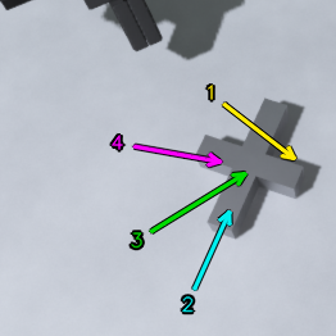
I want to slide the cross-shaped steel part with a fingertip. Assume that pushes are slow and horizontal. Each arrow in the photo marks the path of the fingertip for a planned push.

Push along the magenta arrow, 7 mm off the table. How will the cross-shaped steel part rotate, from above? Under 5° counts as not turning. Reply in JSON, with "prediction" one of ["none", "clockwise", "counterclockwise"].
{"prediction": "none"}
